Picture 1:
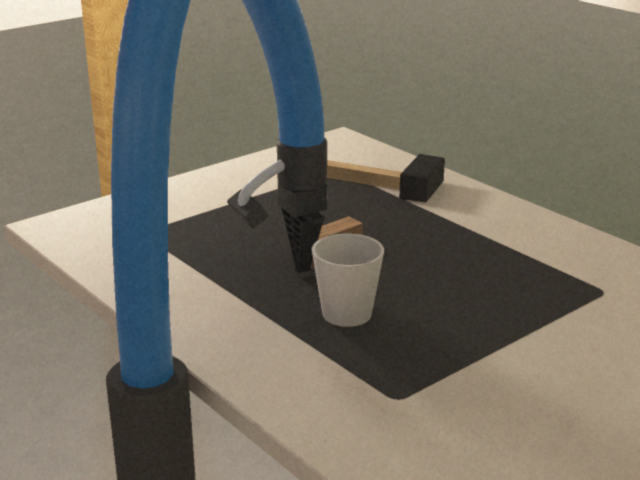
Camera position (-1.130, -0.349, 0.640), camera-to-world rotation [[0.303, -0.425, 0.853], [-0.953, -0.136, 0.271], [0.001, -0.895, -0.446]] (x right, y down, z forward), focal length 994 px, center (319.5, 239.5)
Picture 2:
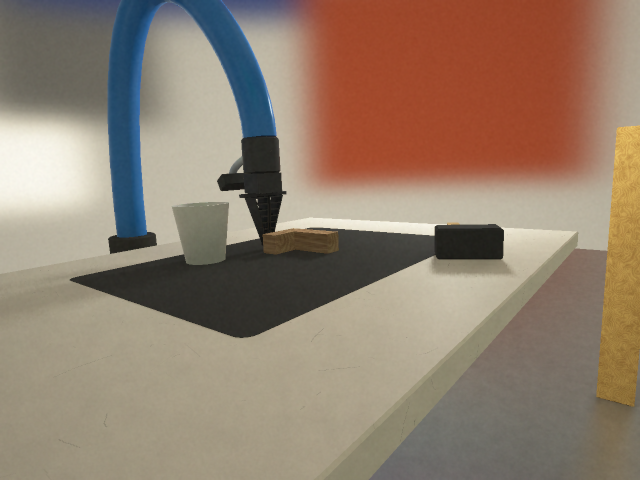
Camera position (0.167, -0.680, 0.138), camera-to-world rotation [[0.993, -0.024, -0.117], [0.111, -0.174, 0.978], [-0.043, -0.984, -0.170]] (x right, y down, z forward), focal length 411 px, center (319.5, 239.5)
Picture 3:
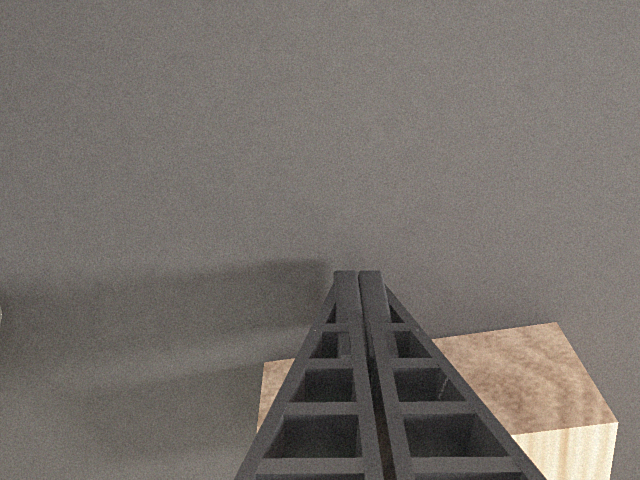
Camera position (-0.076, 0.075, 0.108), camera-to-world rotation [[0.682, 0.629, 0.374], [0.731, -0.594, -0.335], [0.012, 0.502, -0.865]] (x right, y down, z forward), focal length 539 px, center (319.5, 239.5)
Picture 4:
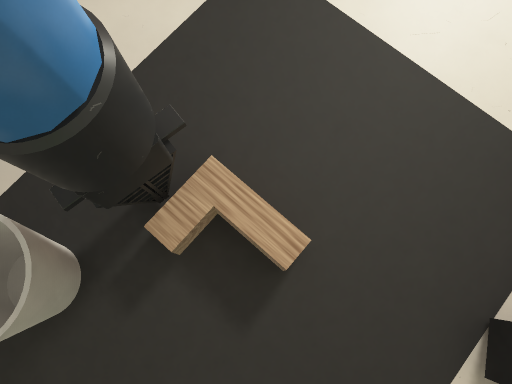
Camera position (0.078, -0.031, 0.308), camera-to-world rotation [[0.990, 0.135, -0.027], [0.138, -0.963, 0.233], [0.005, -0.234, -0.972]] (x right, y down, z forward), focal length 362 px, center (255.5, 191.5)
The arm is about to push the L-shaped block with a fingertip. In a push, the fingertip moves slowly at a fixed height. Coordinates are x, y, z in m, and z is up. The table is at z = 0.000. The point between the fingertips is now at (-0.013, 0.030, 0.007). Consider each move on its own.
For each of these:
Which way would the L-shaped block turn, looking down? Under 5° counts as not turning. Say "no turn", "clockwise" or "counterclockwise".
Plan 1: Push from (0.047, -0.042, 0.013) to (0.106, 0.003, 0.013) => counterclockwise
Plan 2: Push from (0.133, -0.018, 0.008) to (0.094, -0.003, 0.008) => no turn
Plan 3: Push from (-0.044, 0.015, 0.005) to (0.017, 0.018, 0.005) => no turn
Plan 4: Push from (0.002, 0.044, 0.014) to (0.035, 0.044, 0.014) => clockwise
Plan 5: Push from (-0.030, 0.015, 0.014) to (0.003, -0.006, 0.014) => counterclockwise
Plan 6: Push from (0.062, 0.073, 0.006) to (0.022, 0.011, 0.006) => counterclockwise
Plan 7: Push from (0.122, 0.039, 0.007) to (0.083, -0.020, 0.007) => clockwise
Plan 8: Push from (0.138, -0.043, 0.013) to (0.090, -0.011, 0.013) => no turn
